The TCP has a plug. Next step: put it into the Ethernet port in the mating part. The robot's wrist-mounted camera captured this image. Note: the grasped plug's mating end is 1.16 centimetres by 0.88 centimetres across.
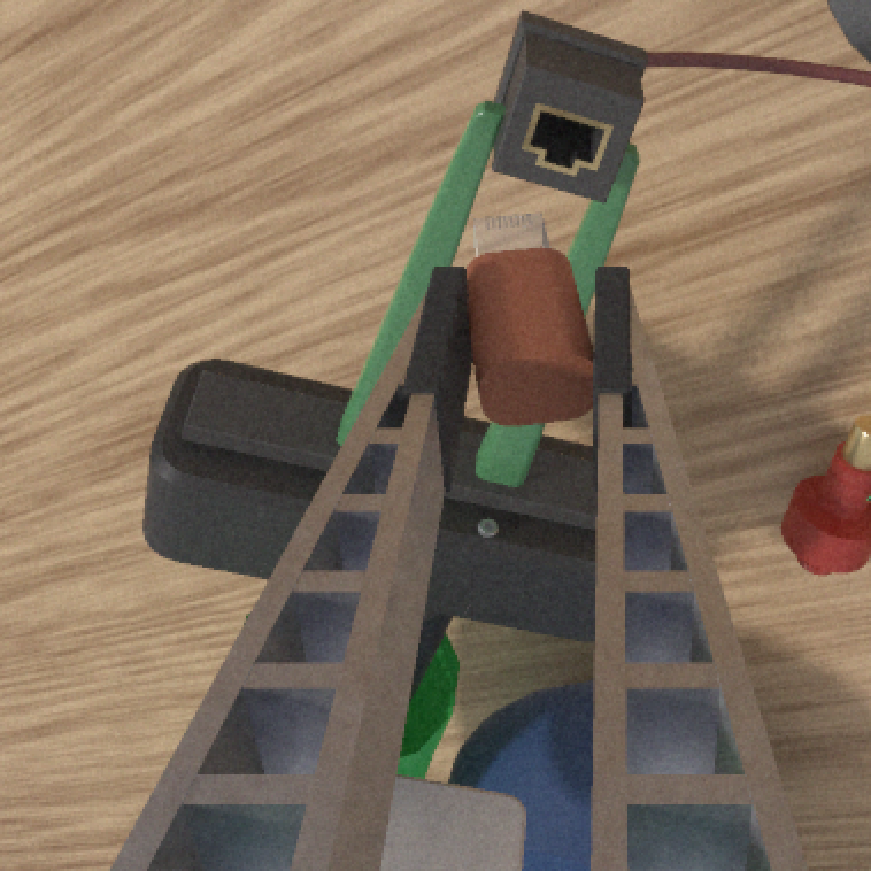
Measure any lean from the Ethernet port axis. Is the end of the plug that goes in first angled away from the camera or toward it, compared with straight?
toward

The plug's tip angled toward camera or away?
toward

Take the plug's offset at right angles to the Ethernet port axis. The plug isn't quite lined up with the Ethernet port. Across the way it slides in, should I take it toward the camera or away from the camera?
toward

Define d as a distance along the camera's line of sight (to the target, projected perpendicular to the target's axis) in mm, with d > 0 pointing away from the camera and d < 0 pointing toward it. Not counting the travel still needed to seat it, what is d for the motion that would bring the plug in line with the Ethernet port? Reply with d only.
-9

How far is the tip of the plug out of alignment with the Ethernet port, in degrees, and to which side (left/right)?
7 degrees, left

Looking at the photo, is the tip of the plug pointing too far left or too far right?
It's pointing too far left.

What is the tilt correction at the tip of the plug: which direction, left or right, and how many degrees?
Right, 7°

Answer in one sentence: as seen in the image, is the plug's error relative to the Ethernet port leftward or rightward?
Its error is leftward.

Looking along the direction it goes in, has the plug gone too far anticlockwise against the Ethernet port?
Yes

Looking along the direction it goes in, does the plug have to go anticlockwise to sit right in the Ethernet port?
No
